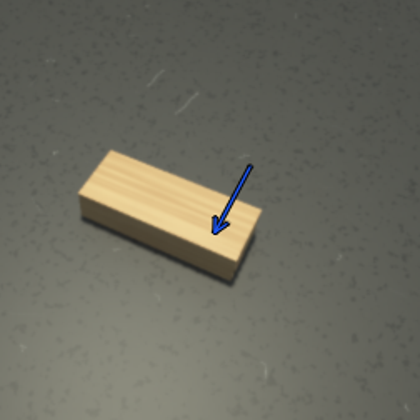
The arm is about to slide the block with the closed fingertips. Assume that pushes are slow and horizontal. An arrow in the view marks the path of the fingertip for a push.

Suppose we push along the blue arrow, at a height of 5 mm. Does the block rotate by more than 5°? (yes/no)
yes
